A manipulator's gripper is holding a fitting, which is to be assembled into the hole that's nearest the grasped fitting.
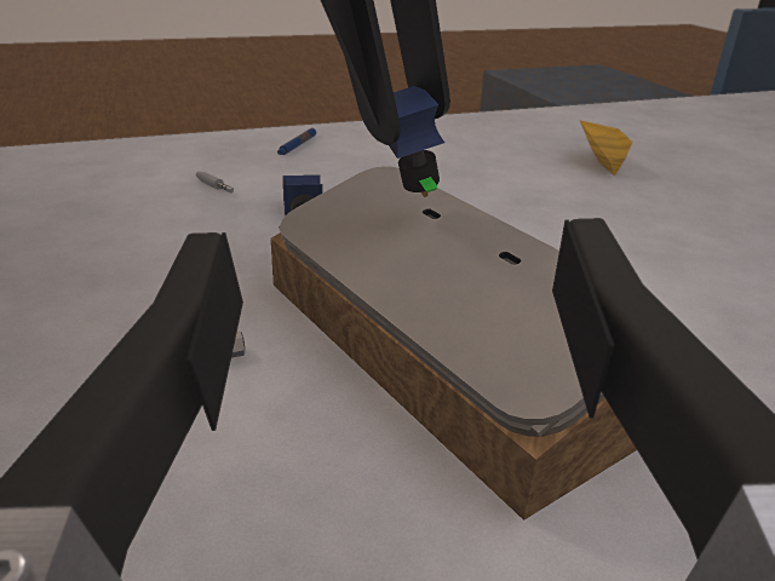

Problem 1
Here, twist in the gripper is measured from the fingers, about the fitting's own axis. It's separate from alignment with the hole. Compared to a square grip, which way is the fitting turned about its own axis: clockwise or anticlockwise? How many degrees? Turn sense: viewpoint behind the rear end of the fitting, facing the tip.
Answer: Clockwise, 20°

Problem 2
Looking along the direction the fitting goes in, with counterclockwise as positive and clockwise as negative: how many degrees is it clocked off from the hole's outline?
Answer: -20°

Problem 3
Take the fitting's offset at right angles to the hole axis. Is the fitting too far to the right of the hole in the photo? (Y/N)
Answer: N

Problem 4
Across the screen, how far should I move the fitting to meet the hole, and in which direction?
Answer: 1.4 mm to the right

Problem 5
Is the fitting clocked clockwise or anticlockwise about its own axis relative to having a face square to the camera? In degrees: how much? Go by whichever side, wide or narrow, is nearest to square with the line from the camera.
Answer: Anticlockwise, 12°
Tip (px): [423, 192]
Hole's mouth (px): [431, 213]
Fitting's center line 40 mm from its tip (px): [405, 103]
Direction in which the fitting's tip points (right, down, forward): [0.21, 0.75, 0.63]
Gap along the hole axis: 10.6 mm
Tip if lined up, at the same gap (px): [427, 192]
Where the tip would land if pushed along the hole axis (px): [427, 213]
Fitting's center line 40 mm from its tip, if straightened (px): [405, 103]
